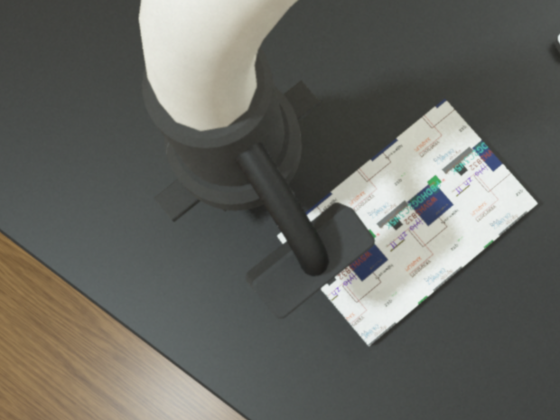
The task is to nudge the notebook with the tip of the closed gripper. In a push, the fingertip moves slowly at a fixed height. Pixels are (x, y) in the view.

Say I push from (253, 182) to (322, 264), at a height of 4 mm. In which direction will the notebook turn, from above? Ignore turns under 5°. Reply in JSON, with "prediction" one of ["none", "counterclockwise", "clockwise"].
{"prediction": "counterclockwise"}
